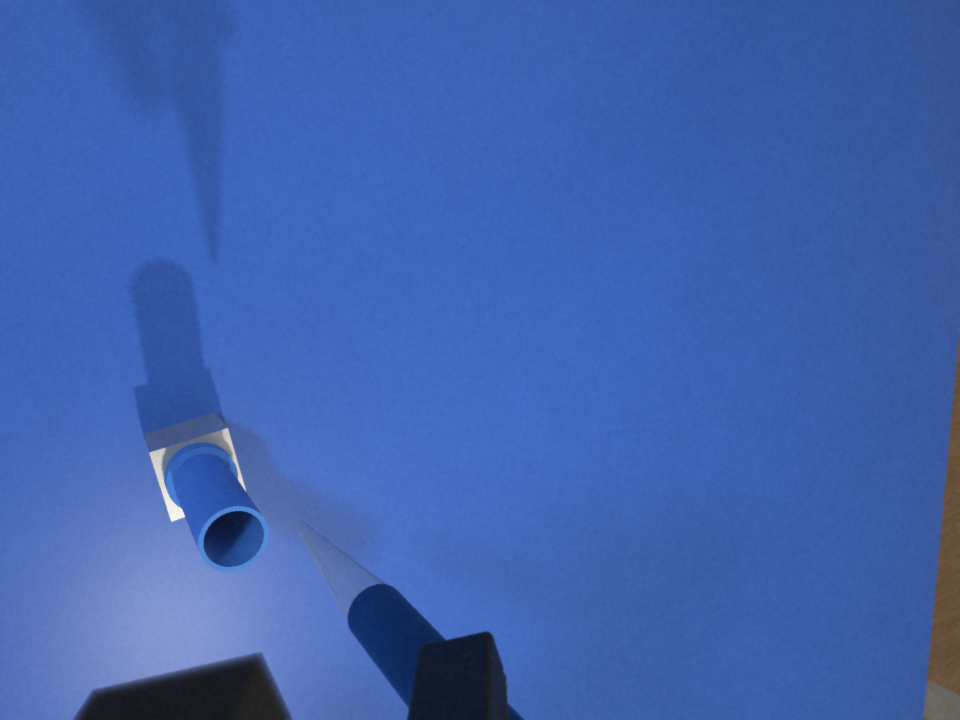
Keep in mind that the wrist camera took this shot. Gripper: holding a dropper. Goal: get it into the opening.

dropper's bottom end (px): (300, 524)
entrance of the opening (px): (234, 539)
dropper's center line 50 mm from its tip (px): (375, 612)
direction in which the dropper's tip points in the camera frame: [-0.51, -0.13, 0.85]
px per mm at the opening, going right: 4.3
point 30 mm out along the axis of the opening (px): (261, 590)
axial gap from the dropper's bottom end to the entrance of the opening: 6.7 mm
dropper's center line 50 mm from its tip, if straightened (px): (373, 616)
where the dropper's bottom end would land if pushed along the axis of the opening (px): (293, 515)

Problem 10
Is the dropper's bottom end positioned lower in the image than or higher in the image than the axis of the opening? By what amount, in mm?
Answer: higher, 3.2 mm

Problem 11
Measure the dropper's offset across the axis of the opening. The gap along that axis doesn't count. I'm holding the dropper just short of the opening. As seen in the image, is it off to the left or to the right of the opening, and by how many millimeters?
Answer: To the right, 14.8 mm

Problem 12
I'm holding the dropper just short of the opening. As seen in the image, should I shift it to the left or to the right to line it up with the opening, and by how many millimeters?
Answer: To the left, 14.8 mm

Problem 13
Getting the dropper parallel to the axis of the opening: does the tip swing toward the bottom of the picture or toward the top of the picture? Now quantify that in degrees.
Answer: up, 1°

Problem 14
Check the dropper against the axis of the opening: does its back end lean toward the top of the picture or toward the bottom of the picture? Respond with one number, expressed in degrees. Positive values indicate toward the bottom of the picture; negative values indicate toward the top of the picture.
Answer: -1
